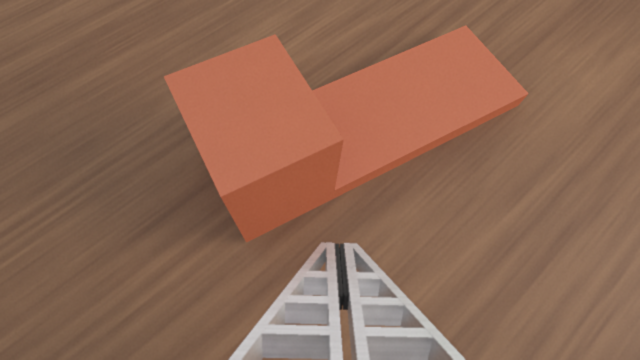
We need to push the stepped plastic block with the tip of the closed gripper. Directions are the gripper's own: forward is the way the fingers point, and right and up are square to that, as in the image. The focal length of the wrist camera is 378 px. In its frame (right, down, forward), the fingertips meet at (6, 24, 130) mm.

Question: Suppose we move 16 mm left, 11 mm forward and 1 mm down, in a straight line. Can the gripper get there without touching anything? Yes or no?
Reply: Yes
